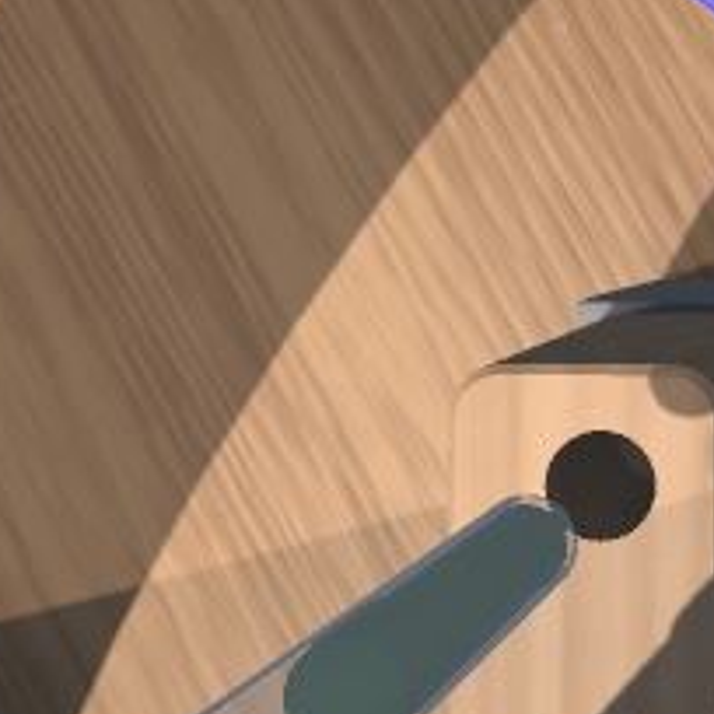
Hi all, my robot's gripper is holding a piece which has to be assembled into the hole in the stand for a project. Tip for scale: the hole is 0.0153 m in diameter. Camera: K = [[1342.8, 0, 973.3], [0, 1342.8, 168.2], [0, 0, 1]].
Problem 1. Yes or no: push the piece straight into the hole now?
Yes. It's lined up and straight, so push it straight in.

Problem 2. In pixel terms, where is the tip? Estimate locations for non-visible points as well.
[529, 543]

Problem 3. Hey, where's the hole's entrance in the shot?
[600, 486]

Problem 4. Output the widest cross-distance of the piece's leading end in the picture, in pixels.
91 px

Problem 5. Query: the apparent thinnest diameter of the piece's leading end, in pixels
90 px

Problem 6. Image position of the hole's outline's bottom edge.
[600, 541]

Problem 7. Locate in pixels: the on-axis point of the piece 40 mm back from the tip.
[375, 672]

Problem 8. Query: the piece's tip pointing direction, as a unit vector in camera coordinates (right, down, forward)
[0.00, 0.00, 1.00]

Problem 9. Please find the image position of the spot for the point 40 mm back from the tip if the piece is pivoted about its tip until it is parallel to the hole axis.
[375, 672]

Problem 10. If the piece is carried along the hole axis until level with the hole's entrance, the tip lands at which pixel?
[597, 485]
